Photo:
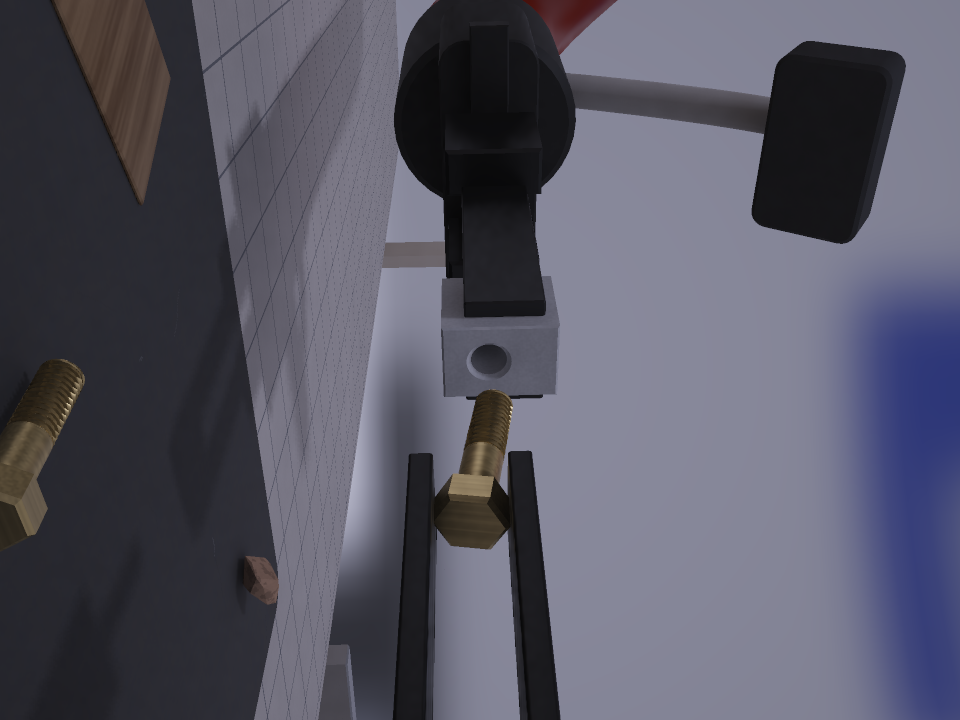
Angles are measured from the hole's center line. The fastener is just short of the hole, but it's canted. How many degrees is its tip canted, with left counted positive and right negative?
-9°

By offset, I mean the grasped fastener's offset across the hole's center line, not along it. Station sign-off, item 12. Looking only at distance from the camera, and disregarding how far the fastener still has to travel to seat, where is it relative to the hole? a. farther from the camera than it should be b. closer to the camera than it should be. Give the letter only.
b

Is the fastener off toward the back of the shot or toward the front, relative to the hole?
Toward the front

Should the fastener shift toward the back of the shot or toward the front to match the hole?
Toward the back
